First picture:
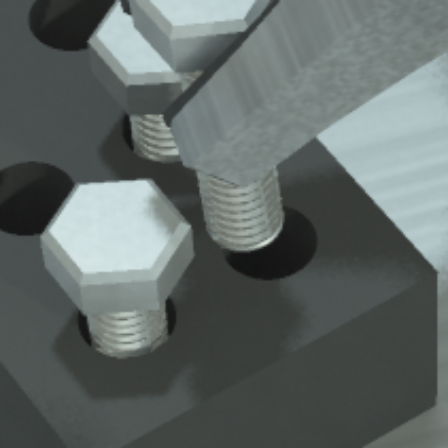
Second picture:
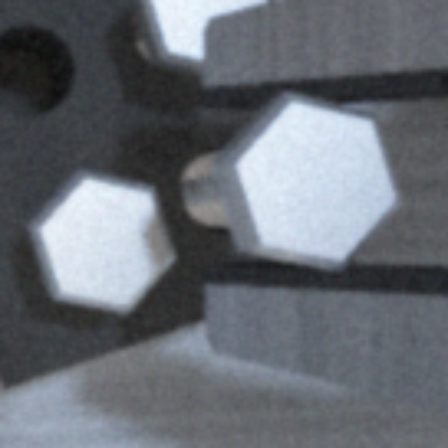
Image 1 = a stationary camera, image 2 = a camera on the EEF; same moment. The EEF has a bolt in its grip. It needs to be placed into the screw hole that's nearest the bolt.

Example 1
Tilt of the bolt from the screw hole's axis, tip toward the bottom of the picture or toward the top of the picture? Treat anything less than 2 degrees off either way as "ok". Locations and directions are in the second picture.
ok

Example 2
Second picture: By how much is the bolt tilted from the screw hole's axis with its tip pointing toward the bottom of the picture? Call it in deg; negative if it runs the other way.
+1

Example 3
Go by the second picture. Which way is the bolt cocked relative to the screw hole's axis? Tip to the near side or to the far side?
far side

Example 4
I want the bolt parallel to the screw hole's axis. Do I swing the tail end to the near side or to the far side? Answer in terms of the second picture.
far side

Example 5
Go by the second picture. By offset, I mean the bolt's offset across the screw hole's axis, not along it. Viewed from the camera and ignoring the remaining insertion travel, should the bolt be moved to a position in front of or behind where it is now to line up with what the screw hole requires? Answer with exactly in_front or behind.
behind

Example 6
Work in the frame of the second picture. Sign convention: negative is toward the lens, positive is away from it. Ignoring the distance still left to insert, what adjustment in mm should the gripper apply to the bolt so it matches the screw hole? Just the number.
1.7
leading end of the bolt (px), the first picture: (245, 222)
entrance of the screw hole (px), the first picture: (269, 241)
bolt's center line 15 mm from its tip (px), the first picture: (223, 88)
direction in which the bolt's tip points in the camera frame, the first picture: [0.06, 0.55, 0.83]
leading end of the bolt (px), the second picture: (216, 189)
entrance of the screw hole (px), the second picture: (227, 189)
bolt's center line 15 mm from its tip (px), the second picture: (265, 186)
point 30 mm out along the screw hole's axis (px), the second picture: (376, 186)
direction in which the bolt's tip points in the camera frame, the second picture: [-0.12, 0.00, 0.99]
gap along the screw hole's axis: 2.9 mm
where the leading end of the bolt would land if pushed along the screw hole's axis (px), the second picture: (207, 190)
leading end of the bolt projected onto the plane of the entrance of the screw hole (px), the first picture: (246, 247)
